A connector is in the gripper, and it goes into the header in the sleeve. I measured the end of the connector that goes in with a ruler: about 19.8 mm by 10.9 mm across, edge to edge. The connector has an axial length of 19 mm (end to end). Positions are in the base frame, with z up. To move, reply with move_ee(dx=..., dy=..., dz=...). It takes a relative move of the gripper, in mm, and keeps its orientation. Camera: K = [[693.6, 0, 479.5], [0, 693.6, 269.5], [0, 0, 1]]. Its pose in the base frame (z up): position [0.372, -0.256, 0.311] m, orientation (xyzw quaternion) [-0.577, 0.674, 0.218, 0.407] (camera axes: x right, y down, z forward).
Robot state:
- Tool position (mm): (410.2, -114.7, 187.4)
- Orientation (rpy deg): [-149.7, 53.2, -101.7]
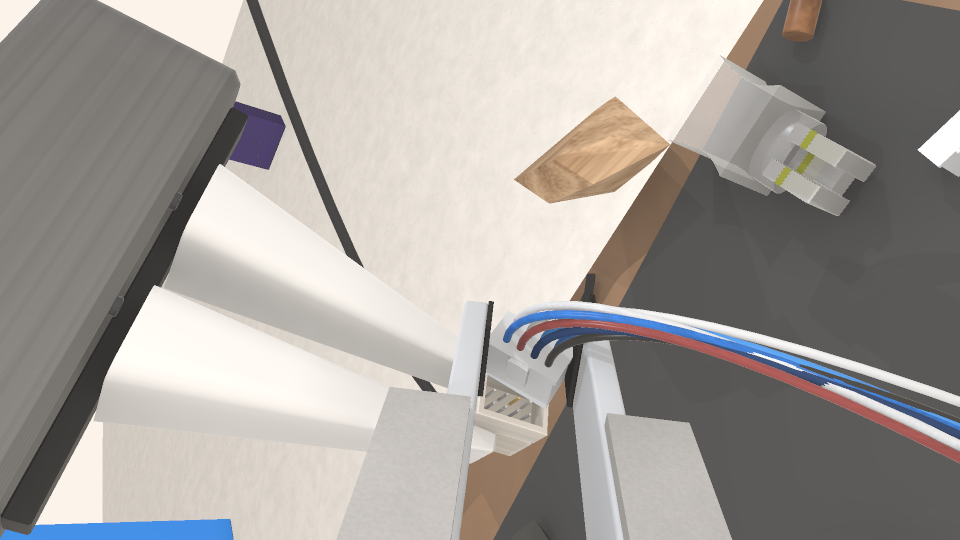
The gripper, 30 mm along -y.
move_ee(dx=0.0, dy=-30.0, dz=0.0)

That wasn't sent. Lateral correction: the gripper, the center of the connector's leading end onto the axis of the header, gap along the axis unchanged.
move_ee(dx=-1.9, dy=-1.1, dz=-4.6)

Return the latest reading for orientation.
[-149.7, 53.2, -101.7]
